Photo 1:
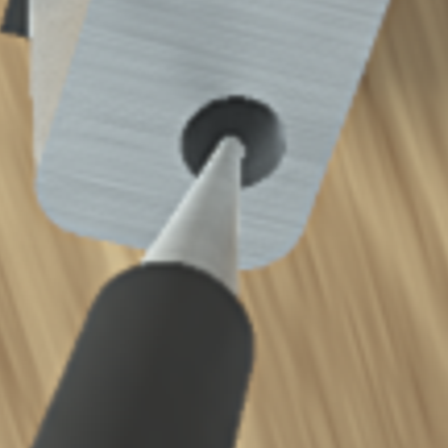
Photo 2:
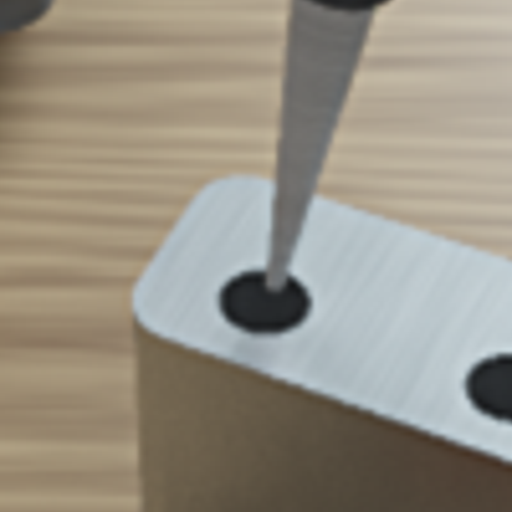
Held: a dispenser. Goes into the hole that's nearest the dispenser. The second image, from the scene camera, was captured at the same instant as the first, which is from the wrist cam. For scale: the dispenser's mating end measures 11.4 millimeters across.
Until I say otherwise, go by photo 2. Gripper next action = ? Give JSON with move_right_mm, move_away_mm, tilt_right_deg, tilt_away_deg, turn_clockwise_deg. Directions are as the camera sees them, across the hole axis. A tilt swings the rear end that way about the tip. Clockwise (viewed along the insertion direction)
{"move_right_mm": -1.3, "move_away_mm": -0.4, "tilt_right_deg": -11, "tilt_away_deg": -12, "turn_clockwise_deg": 0}
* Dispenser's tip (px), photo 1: (231, 146)
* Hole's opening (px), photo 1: (233, 143)
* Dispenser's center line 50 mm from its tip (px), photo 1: (163, 358)
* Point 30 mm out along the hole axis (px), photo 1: (270, 297)
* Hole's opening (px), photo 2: (264, 302)
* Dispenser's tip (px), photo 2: (274, 285)
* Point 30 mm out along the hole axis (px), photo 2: (261, 134)
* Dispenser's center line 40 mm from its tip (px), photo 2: (328, 22)
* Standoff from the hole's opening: 2.7 mm
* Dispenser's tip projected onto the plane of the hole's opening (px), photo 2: (274, 300)
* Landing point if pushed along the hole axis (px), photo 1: (228, 134)
